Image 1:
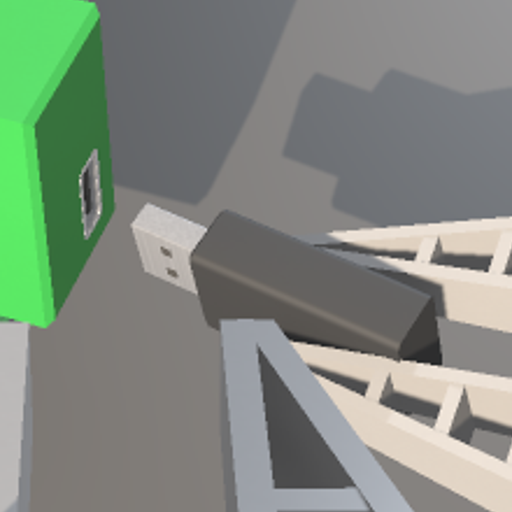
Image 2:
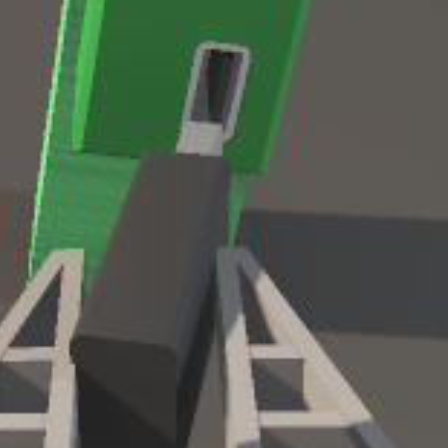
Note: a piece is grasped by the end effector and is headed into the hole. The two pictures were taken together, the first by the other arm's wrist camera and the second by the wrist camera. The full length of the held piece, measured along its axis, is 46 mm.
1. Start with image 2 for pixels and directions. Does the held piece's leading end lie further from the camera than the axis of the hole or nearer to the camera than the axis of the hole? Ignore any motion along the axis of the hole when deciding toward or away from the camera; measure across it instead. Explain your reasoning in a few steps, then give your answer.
Image 2: tip at [203, 165], hole at [215, 92]
Image 1: tip at [145, 237], hole at [90, 194]
Let g be the gap along the axis, d the offset away from image 2's camera, and s the offset to the right in image 2
s ≈ -2.1 mm
In image 2 it looks 8.6 mm out along the axis: 0.54 g + 0.84 d + 0.01 s = 8.6
In image 1 it looks 9.2 mm out along the axis: 0.95 g + 0.27 d + 0.14 s = 9.2
Solving: g = 8.7 mm, d = 4.7 mm
So: Further
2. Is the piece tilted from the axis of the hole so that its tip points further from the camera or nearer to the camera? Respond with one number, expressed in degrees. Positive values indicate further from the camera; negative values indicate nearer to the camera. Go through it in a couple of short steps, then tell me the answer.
Tip at [203, 165]
30 mm back along its center line: [156, 315]
If it were straight, that would be at [215, 335]
The difference has a component of 19.1 px nearer to the camera
At about 7.33 px/mm, that's 19.1 / 7.33 = 2.6 mm
Its tail end leans asin(2.6 / 30) = 5° that way, so its tip points further from the camera
So: 5
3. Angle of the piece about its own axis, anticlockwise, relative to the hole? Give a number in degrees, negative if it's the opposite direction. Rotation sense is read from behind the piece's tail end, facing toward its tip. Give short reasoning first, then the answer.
Across its tip, its midline runs from [184, 163] to [221, 166]
Matched to the hole, that would run from [185, 160] to [221, 169]
So it's rolled about 10° anticlockwise
So: 10
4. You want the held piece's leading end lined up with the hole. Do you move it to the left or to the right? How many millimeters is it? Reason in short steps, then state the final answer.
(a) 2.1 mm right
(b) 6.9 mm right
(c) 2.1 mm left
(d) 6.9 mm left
Tip at [203, 165], hole at [215, 92]
Gap along the axis ≈ 8.6 mm
Pushed straight in, it lands at [200, 125]
Its miss has a component of 17.1 px to the left
Scale that way ≈ 8.03 px/mm
Offset = 17.1 / 8.03 = 2.1 mm
So: a
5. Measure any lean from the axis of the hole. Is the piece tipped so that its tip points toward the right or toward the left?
Its tip points toward the right.
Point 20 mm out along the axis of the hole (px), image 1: [219, 227]
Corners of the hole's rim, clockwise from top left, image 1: [94, 153], [99, 212], [87, 235], [81, 176]
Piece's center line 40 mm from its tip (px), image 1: [385, 341]
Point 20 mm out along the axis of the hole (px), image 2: [223, 189]
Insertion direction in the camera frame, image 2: [0.02, -0.55, 0.83]
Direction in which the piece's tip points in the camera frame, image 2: [0.22, -0.48, 0.85]
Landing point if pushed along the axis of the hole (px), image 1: [90, 222]
